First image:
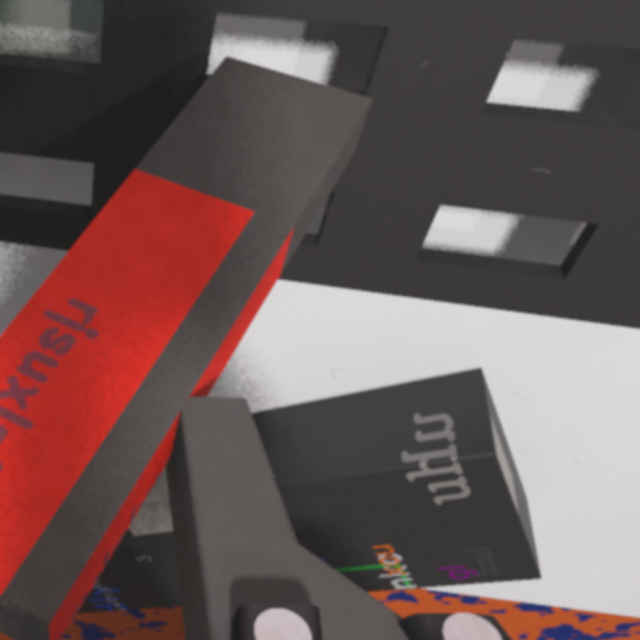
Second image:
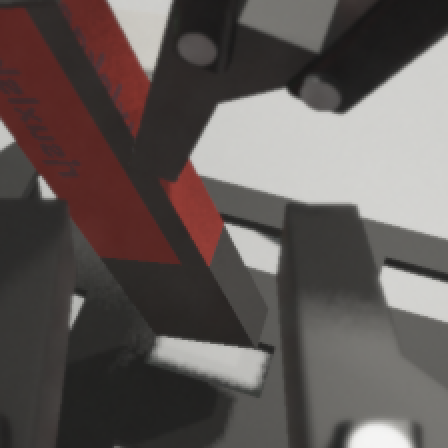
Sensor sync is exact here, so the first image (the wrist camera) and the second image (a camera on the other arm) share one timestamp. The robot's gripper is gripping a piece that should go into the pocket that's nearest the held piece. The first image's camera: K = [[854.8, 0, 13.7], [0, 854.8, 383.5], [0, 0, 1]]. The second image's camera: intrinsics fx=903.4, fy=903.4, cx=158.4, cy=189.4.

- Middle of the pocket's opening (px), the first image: (292, 57)
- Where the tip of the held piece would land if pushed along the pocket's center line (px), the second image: (210, 354)
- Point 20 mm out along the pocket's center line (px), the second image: (212, 305)
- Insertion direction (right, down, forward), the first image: [0.23, -0.74, 0.63]
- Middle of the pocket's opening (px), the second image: (209, 354)
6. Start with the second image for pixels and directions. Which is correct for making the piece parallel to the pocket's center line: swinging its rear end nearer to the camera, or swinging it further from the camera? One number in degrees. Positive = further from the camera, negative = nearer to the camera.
0
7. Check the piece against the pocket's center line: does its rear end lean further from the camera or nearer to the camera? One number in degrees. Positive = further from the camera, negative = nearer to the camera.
0
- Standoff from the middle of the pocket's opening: 13 mm
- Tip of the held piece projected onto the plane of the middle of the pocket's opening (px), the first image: (293, 57)
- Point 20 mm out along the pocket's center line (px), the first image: (289, 128)
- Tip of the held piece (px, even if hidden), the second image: (212, 324)
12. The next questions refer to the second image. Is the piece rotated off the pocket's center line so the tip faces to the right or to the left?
Right
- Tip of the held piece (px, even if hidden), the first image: (291, 101)
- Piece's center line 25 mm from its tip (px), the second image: (169, 255)
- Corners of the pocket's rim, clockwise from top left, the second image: (162, 313), (275, 346), (259, 398), (143, 362)
